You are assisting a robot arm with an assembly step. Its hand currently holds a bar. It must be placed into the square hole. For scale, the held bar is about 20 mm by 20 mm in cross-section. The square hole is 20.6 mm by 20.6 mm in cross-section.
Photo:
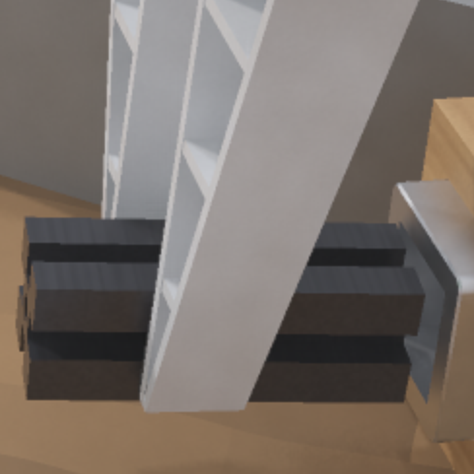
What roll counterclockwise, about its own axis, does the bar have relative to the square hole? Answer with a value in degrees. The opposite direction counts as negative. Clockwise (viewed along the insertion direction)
0
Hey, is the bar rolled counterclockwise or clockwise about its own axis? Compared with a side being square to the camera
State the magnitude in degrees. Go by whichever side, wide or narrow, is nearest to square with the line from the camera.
34° clockwise
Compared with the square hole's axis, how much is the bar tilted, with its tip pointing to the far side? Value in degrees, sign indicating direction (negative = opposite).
-4
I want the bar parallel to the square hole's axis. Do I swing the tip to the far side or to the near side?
far side
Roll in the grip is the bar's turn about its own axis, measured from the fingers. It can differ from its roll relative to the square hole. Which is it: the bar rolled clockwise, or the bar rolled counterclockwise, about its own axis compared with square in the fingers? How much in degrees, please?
0°
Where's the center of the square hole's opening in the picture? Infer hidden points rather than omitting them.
(413, 311)
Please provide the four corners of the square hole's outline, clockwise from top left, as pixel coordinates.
(399, 220), (445, 292), (427, 404), (383, 329)
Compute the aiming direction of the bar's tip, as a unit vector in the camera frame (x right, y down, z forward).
[0.99, 0.02, 0.12]
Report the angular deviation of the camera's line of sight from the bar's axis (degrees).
74
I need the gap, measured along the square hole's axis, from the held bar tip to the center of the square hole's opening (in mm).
2.2
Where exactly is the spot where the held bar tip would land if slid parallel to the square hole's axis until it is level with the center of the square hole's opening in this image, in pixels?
(413, 311)
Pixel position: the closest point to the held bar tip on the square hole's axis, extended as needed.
(400, 312)
